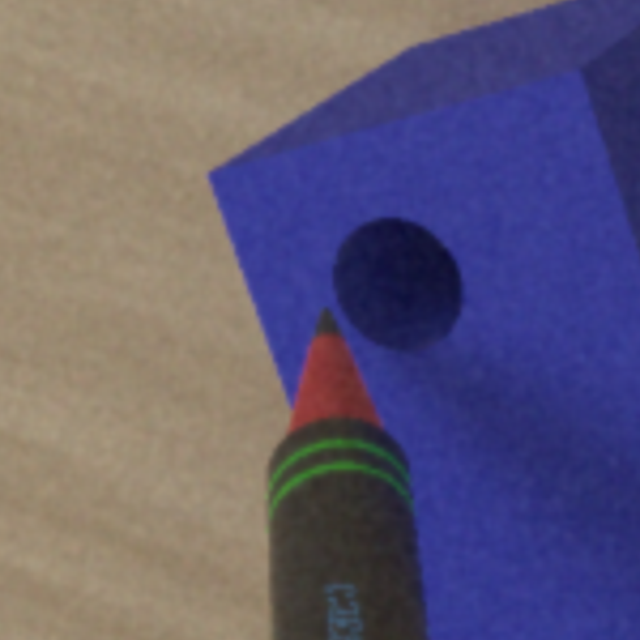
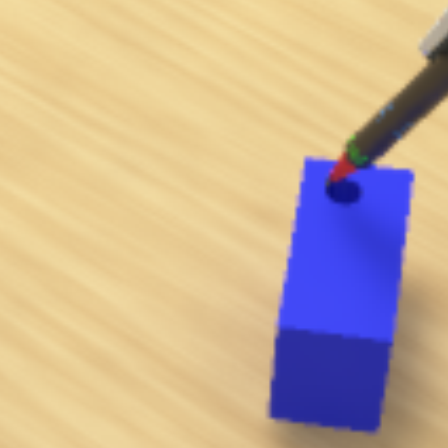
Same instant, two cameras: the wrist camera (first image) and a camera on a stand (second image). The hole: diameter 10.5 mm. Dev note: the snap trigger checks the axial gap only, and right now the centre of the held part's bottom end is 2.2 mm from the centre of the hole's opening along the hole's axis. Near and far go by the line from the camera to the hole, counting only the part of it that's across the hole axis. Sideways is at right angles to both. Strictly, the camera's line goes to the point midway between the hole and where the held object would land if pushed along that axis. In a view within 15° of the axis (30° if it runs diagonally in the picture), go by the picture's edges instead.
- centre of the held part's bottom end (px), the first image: [326, 313]
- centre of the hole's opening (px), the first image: [397, 285]
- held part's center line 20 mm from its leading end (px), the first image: [336, 457]
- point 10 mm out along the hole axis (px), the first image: [340, 330]
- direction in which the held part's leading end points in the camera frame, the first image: [0.05, -0.55, 0.83]
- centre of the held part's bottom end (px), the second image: [326, 184]
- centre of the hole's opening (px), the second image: [344, 191]
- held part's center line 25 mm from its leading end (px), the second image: [363, 149]
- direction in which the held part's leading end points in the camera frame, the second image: [-0.33, 0.27, 0.90]
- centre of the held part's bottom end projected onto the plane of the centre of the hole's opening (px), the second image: [325, 189]
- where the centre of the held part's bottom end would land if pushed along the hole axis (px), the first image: [338, 304]
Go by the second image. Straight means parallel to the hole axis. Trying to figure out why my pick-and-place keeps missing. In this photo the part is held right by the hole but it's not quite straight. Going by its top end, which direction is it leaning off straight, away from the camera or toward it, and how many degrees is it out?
Toward the camera, 19°
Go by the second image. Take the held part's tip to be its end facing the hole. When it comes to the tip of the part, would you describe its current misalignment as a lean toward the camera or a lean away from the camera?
Away
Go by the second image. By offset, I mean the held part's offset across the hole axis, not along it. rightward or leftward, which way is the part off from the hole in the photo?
leftward
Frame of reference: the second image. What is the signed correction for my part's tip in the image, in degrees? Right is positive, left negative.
21°
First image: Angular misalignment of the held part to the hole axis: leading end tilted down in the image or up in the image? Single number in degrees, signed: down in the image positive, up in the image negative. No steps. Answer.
-24
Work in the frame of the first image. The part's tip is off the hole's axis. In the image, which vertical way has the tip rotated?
Up
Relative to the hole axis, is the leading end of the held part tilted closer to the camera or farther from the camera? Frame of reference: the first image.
farther
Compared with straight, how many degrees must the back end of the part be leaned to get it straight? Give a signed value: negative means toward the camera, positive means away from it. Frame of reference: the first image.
+15°
